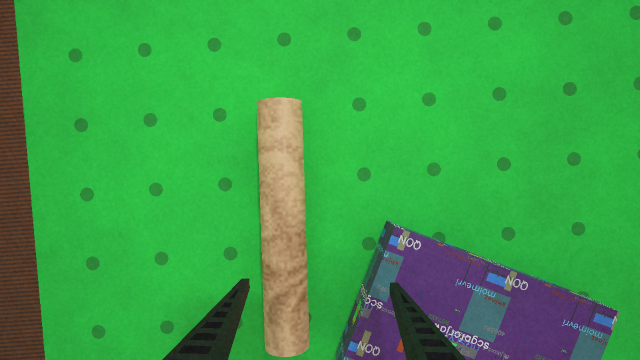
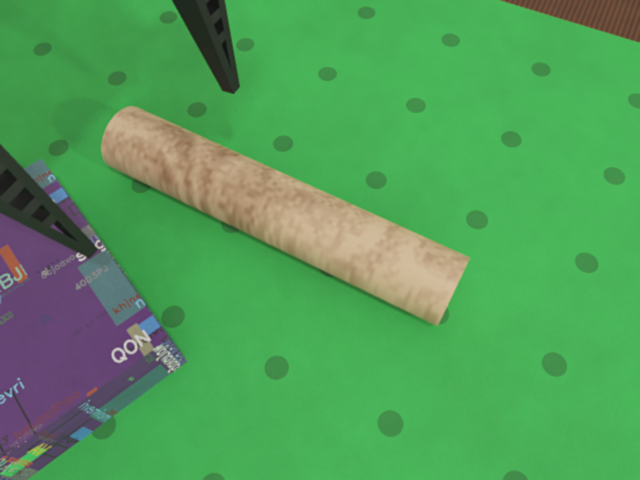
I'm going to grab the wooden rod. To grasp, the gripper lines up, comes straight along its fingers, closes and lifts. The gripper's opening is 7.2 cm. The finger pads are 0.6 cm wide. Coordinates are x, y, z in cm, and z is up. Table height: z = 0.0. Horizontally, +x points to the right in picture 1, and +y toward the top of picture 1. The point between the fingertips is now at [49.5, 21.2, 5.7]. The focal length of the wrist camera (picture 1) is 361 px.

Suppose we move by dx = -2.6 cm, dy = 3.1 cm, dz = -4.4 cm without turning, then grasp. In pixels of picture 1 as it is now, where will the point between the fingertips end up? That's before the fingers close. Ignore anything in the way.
[279, 215]

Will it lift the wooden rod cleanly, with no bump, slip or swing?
Yes.
